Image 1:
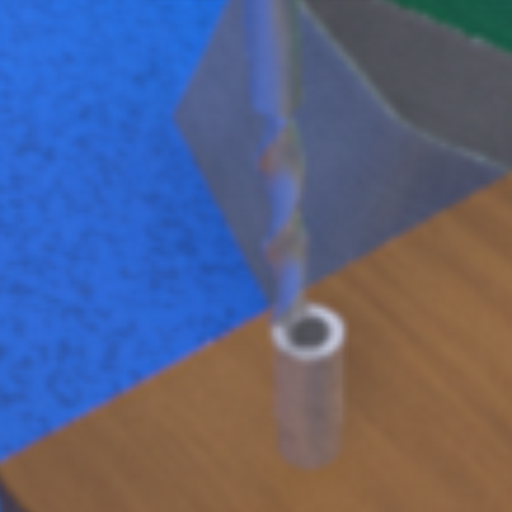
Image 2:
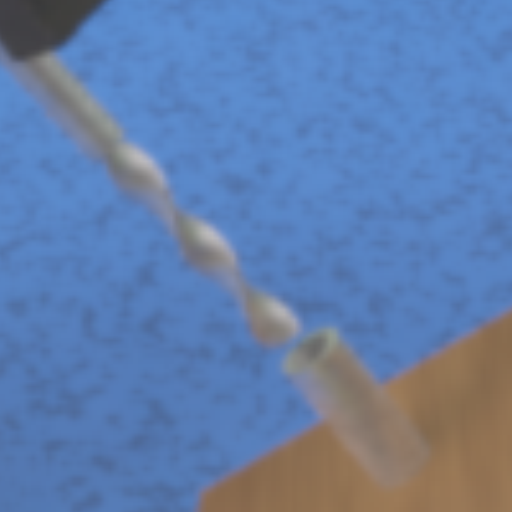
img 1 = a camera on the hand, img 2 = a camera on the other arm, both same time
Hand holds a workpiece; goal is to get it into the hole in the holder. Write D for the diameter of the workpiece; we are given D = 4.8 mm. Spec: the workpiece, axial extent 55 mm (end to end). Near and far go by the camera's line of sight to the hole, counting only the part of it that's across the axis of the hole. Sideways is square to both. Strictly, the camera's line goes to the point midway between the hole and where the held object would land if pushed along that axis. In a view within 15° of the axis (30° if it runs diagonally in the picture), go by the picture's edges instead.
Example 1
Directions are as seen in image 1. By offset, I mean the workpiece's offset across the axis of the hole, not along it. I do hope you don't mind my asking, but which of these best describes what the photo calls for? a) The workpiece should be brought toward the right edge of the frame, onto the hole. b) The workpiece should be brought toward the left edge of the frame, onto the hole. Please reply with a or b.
a
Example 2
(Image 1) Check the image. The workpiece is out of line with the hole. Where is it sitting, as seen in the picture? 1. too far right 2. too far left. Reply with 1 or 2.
2
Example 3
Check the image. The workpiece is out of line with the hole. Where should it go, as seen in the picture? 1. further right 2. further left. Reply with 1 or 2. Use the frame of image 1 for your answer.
1
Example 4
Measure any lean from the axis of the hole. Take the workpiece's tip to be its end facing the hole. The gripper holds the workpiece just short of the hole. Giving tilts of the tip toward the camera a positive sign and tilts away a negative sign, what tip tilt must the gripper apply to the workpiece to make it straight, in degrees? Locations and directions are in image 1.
+2°
